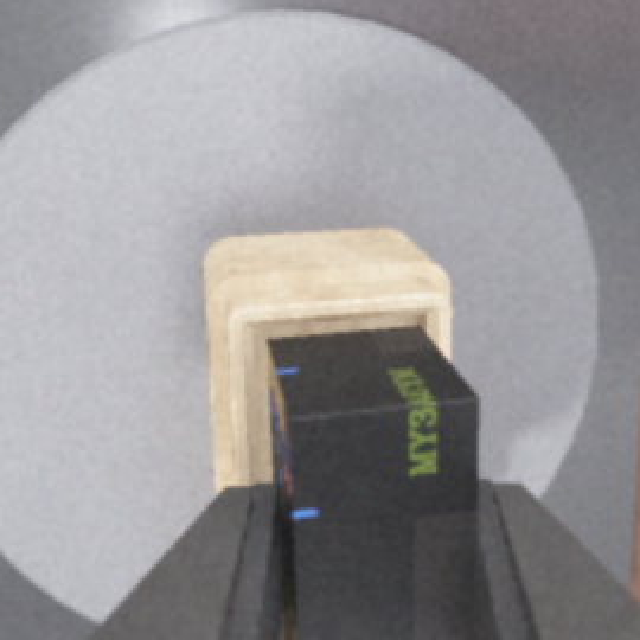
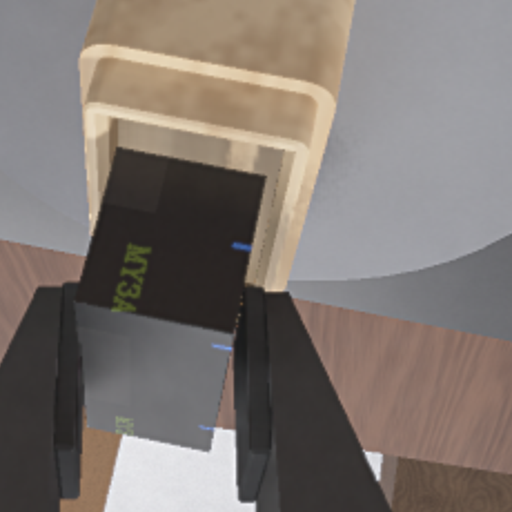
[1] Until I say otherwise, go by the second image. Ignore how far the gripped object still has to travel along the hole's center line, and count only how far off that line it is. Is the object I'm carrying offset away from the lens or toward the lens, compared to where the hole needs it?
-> It's offset away from the lens.
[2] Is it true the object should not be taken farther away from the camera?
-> Yes
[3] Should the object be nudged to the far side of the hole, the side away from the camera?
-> No
